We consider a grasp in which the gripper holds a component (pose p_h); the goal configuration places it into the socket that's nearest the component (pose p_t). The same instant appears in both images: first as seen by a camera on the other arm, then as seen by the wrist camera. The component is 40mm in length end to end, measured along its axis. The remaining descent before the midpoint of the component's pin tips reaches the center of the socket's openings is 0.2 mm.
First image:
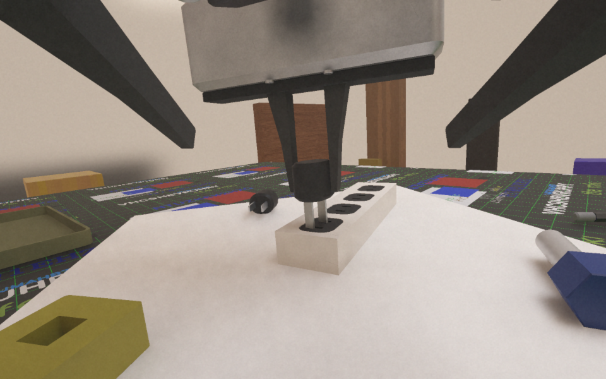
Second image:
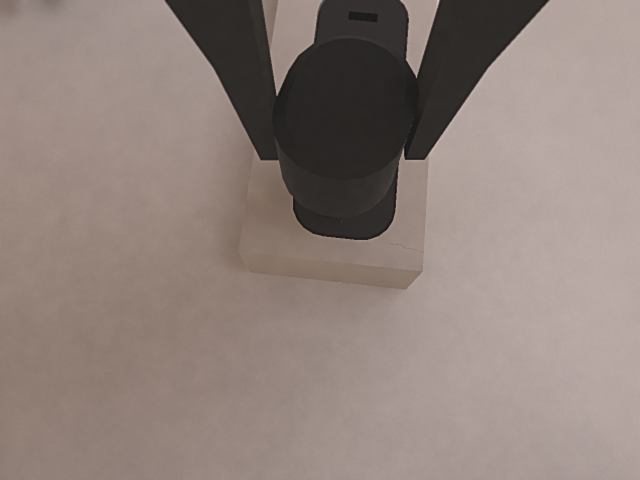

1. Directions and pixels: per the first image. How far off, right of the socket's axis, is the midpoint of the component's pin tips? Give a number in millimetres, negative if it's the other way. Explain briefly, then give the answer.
Bottom at [317, 225], socket at [321, 224]
Gap along the axis ≈ 0.2 mm
Pushed straight in, it lands at [317, 225]
Its miss has a component of 4.6 px left
Scale that way ≈ 1.59 px/mm
Offset = 4.6 / 1.59 = 2.9 mm
Answer: -2.9
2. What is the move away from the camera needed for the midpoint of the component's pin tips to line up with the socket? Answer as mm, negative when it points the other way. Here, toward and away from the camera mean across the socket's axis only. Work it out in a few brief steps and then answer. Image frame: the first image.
The first image: bottom at [317, 225], socket at [321, 224]
The second image: bottom at [338, 191], socket at [346, 178]
Let g be the gap along the axis, d the offset away from the first image's camera, and s the offset to the right in the first image
s ≈ -2.9 mm
In the first image it looks -0.6 mm out along the axis: 0.95 g + 0.31 d = -0.6
In the second image it looks -3.2 mm out along the axis: 0.39 g + 0.8 d + 0.45 s = -3.2
Solving: g = 0.2 mm, d = -2.5 mm
Answer: +2.5
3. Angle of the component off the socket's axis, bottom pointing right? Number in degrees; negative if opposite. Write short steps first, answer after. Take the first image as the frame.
Bottom at [317, 225]
30 mm back along its center line: [313, 178]
If it were straight, that would be at [314, 178]
The difference has a component of 0.9 px left
At about 1.65 px/mm, that's 0.9 / 1.65 = 0.5 mm
Its top leans asin(0.5 / 30) = 1° that way, so its bottom points right
Answer: +1
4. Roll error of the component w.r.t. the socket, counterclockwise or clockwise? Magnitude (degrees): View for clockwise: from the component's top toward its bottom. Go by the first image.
14° clockwise
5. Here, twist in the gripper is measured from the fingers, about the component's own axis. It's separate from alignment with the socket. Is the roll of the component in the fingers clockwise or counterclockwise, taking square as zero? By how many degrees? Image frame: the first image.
20° clockwise
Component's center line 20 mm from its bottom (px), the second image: [341, 153]
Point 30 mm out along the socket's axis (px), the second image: [357, 111]
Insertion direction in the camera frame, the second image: [-0.01, 0.29, 0.96]
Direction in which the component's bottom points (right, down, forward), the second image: [0.01, 0.29, 0.96]
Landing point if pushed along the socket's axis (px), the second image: [338, 191]
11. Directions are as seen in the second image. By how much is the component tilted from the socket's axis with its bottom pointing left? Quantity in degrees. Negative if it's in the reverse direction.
-1
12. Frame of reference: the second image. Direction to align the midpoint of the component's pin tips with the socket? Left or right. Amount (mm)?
1.4 mm right
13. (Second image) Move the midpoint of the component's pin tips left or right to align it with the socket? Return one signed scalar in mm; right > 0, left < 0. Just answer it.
+1.4
